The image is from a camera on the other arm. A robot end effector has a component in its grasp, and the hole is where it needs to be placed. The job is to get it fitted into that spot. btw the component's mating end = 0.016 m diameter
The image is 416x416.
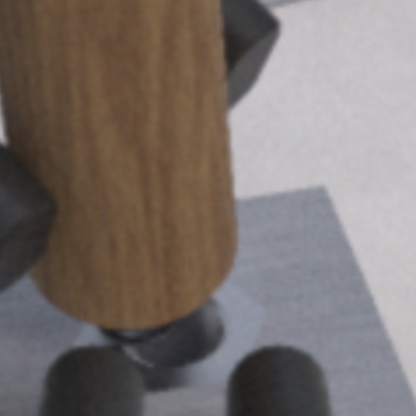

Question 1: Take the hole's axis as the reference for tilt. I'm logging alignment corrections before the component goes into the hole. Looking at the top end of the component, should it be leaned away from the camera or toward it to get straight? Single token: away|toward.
away
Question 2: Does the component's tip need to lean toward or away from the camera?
It needs to lean toward the camera.
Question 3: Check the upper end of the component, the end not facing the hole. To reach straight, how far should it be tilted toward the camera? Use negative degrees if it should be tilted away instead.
-11°
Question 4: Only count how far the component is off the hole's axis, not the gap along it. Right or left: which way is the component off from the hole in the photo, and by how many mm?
Left, 5.3 mm
